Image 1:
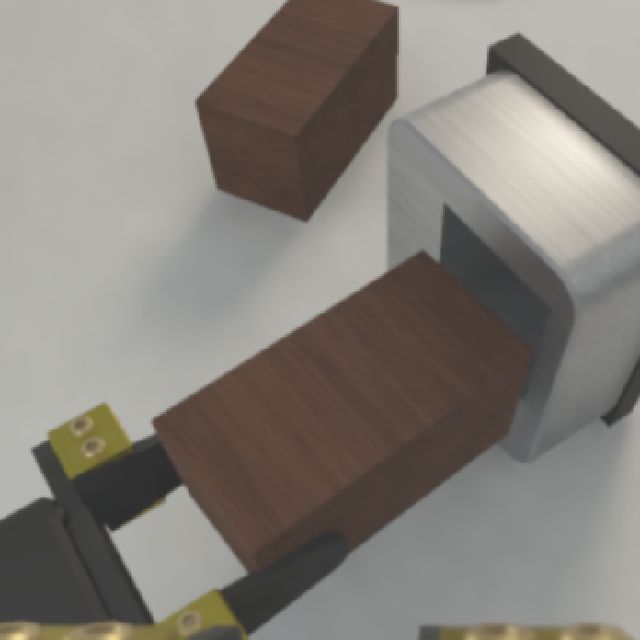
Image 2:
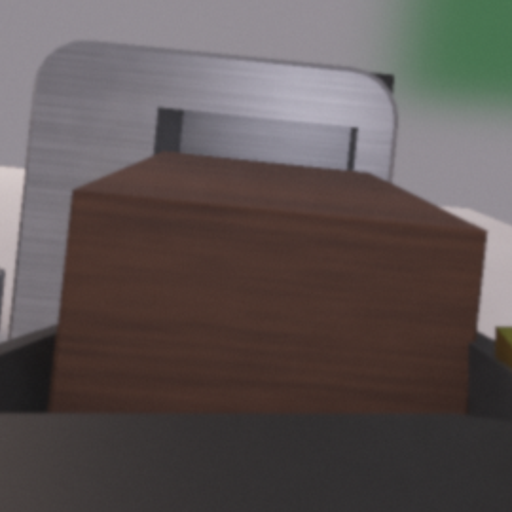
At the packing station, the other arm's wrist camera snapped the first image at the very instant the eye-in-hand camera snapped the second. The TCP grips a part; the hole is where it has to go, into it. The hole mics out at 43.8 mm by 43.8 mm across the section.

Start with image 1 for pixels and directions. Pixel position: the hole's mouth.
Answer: (485, 306)
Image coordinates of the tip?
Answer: (469, 344)
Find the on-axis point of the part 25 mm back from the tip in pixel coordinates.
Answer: (401, 391)
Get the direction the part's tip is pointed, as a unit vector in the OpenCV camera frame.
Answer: [0.78, -0.55, 0.30]
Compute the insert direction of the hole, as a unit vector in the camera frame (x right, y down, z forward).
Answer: [0.83, -0.50, 0.27]
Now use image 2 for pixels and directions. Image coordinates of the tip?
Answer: (256, 264)
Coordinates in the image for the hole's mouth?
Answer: (247, 217)
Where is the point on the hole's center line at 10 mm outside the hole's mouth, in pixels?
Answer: (243, 223)
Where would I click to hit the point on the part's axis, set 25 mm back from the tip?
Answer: (257, 290)
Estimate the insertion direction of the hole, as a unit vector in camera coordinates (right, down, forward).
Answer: [0.00, 0.00, 1.00]
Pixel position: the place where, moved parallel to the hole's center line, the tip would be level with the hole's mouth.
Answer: (259, 257)
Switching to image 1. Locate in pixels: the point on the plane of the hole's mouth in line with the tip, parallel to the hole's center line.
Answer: (489, 332)
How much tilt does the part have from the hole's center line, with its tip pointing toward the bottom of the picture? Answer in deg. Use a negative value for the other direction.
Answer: -4
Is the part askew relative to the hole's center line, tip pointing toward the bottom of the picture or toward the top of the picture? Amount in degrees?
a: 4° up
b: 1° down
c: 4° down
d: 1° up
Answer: a
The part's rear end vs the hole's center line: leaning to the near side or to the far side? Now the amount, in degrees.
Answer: 2° to the near side
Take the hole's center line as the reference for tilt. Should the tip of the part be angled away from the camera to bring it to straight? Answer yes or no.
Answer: no
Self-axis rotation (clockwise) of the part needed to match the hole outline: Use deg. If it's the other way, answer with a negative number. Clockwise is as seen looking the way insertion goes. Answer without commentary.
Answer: 0
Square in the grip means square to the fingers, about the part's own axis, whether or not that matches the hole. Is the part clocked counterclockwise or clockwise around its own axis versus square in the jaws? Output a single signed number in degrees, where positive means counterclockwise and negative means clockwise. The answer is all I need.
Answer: -6
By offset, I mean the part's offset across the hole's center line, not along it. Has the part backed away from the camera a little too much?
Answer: Yes
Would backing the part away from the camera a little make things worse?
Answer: Yes
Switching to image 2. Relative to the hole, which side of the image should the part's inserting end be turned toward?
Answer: Right
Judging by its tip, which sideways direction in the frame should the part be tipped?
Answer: Right
